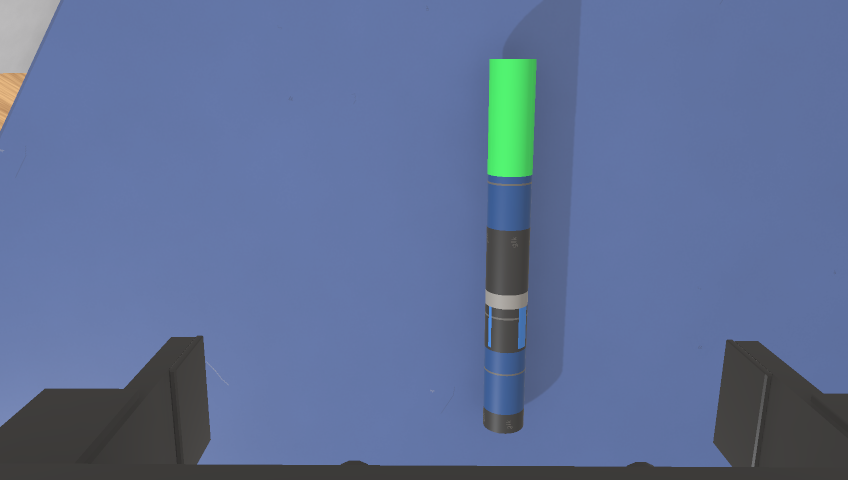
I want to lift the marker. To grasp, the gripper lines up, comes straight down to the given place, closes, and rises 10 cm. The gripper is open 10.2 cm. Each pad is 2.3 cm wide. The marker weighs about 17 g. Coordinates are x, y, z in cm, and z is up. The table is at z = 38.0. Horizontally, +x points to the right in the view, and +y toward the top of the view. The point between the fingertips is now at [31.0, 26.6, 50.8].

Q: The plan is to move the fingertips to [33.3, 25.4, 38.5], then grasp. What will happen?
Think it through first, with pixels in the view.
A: Open fingertips: [368, 269] and [636, 271]
Their height above the table: 0.5 cm
Way in: clear.
The fingers overlap it by 1.1 cm from their tips.
Width at the pads: 1.5 cm
Once gripped, the pads press on it head-on.
Weight: about 17 g
Center of mass: [507, 252], 0.8 cm horizontally from the middle of where it's gripped
The pads can hold that.
Answer: It's held firmly, and lifts cleanly.

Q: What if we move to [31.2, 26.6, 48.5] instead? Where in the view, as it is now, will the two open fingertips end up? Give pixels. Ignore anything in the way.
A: [245, 343] and [685, 346]

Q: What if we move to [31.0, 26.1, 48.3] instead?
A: [241, 360] and [670, 363]

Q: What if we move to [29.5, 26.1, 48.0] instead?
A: [185, 354] and [608, 357]

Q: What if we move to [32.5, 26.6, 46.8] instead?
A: [316, 316] and [713, 319]
